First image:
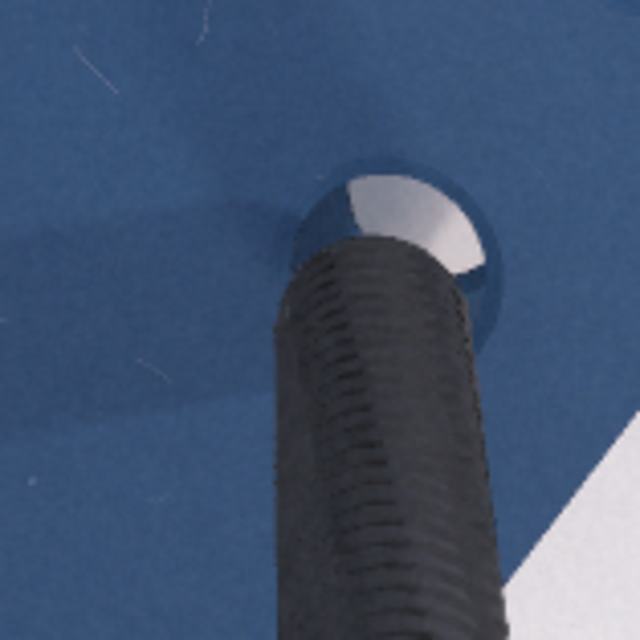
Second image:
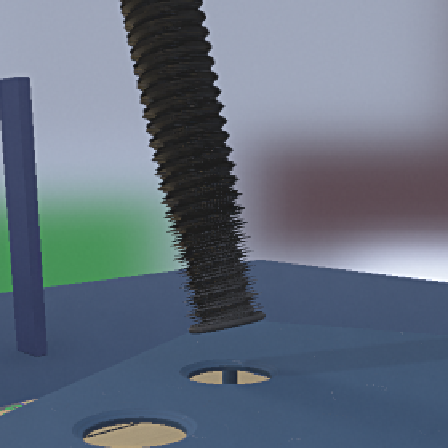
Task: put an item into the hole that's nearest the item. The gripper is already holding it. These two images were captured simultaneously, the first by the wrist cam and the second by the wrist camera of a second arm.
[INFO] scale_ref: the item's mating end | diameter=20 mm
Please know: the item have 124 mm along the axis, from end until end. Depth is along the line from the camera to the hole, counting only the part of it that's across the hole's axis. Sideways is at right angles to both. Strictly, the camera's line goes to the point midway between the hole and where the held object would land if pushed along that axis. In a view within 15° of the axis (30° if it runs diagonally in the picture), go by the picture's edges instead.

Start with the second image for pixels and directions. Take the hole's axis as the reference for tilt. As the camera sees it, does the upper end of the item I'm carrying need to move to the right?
Yes
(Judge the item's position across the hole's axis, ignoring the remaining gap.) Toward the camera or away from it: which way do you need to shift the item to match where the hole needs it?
Toward
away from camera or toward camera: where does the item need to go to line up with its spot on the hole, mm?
toward camera, 2 mm
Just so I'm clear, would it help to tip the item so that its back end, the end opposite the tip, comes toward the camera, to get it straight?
Yes
